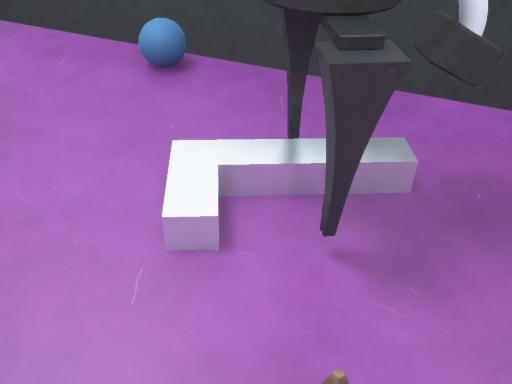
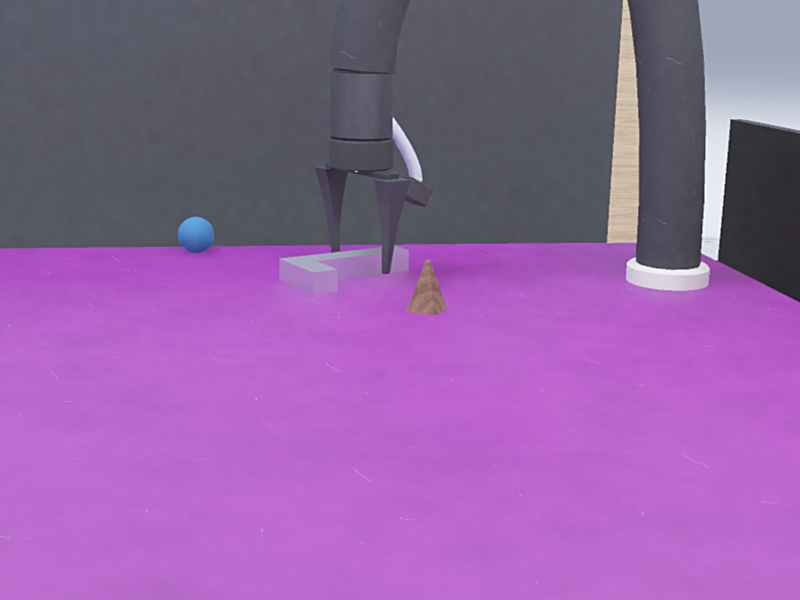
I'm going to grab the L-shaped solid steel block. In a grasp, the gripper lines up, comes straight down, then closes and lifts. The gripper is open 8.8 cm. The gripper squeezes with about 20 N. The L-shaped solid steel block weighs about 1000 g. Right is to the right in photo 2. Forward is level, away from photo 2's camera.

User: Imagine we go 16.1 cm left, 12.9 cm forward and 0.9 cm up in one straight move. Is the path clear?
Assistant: No.
